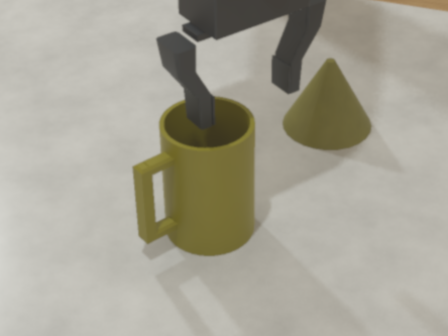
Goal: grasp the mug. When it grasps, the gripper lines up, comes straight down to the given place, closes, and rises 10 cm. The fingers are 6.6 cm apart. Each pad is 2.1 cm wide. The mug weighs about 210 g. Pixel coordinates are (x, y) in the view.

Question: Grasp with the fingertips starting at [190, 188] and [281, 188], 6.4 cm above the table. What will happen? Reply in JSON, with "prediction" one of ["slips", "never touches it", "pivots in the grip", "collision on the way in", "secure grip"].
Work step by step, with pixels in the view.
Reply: Way in: a finger hits the mug at [186, 145].
Answer: {"prediction": "collision on the way in"}
